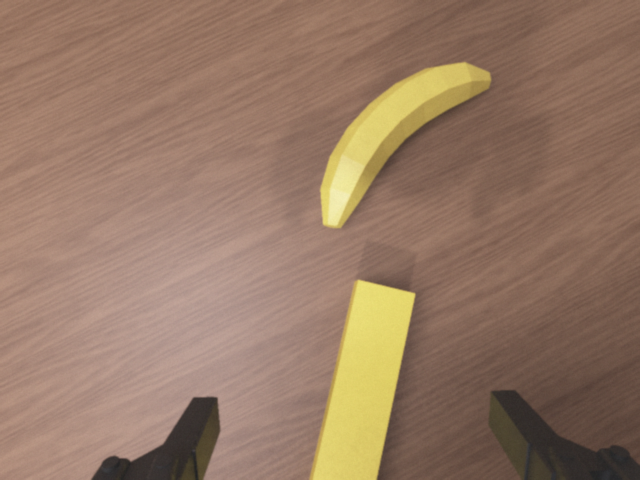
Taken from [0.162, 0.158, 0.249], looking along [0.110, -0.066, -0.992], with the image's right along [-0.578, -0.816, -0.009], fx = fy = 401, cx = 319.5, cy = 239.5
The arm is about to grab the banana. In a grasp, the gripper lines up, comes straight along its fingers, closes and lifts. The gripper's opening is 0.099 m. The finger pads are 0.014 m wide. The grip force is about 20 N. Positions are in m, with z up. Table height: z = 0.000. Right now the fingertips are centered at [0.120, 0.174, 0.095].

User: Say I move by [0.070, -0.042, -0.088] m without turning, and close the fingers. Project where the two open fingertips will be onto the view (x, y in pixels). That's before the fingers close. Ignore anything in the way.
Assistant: [251, 231] and [412, 227]

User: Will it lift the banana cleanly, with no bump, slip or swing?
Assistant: No.

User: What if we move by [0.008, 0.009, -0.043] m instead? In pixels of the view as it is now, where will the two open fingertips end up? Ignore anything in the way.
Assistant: [218, 384] and [426, 379]

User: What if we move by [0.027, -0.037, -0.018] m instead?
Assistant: [268, 295] and [501, 289]

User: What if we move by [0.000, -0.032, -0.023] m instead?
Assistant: [295, 352] and [525, 347]

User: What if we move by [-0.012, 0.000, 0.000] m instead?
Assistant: [238, 442] and [510, 437]

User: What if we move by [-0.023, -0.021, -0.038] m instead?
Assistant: [306, 403] and [522, 399]

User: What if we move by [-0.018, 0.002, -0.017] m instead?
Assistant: [249, 441] and [494, 436]

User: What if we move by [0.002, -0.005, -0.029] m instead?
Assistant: [244, 384] and [469, 379]
